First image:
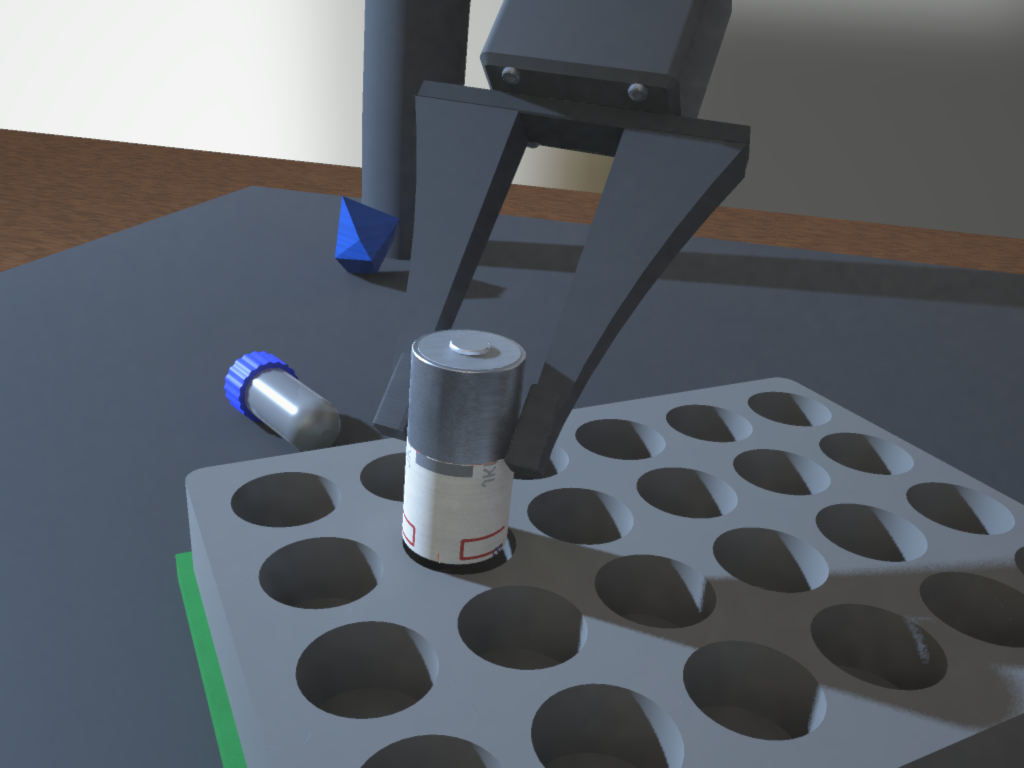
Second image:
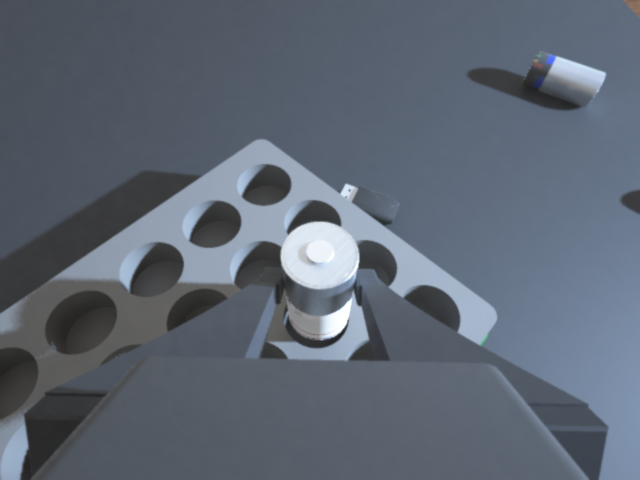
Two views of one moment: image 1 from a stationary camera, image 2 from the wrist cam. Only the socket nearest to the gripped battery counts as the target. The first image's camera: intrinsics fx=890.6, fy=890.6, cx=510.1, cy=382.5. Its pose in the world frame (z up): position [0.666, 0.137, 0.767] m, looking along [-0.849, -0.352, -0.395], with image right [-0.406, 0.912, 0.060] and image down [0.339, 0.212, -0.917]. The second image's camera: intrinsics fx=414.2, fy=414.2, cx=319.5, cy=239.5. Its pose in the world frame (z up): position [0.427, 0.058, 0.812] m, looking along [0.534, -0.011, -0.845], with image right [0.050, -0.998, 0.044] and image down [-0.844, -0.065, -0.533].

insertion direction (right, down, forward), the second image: [-0.04, 0.53, 0.85]
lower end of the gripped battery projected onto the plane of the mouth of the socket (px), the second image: (318,313)
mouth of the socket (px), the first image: (459,540)
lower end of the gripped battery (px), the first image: (454,534)
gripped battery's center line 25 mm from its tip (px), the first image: (461,446)
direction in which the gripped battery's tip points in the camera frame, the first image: [-0.09, 0.91, 0.40]
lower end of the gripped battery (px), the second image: (318,311)
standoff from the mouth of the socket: 2.4 mm
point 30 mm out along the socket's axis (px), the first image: (464,434)
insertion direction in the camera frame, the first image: [-0.06, 0.92, 0.40]
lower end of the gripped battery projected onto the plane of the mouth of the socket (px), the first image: (454,542)
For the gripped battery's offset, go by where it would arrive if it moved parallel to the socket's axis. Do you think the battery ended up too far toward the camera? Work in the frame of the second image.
No
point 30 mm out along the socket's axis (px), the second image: (319,286)
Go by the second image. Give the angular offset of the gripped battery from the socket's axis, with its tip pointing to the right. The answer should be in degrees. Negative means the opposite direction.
1.8
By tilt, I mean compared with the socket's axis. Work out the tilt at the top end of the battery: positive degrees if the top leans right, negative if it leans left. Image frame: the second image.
-1.8°
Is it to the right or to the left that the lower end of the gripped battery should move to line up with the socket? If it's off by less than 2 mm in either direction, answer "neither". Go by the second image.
neither
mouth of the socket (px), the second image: (316,316)
